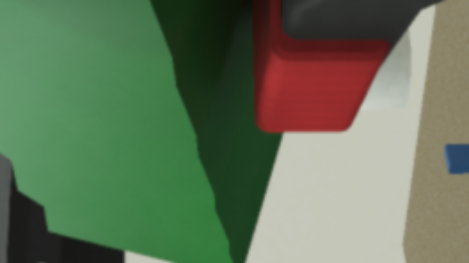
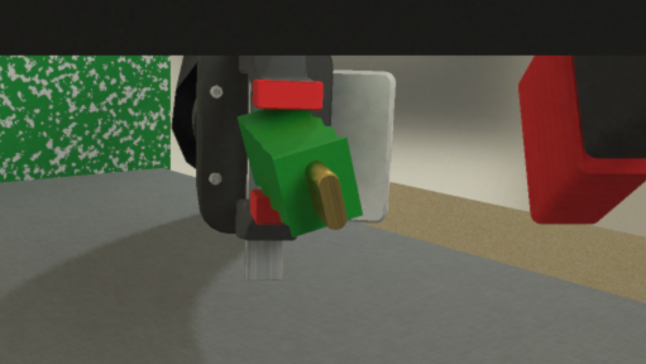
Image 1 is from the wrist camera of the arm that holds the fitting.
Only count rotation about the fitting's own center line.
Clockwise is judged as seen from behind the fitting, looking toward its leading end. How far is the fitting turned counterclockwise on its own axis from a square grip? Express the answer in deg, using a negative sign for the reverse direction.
-17
